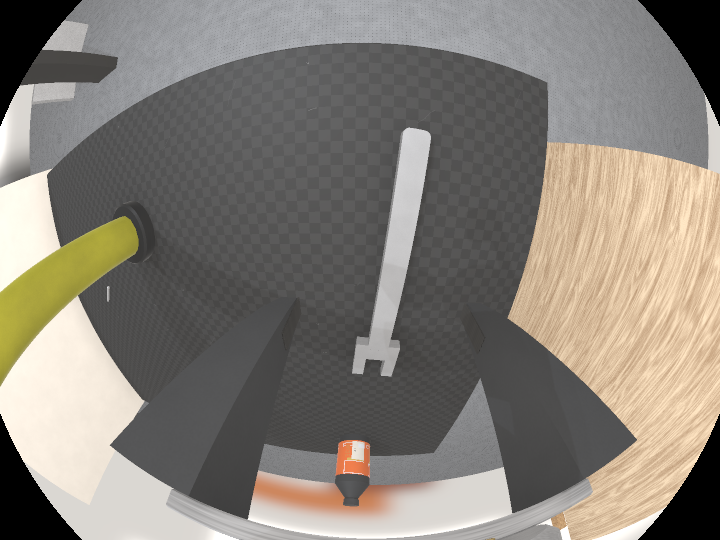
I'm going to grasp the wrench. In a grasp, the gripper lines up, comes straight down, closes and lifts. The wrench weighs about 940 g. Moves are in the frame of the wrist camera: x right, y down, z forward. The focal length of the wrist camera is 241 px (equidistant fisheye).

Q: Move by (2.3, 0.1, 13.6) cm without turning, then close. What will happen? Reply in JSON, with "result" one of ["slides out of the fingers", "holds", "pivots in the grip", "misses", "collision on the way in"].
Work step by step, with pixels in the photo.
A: Open fingertips: (352, 288) and (430, 290)
Their height above the table: 0.7 cm
Way in: clear.
The fingers overlap it by 0.8 cm from their tips.
Width at the pads: 2.5 cm
Once gripped, the pads press on it about 5° from head-on.
Weight: about 940 g
Center of mass: (389, 289), 0.0 cm horizontally from the middle of where it's gripped
The pads can hold that.
Answer: {"result": "holds"}

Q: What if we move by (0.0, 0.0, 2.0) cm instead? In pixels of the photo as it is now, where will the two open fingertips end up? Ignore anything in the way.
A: (308, 300) and (448, 305)

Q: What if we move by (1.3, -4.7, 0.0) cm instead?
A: (325, 212) and (482, 222)
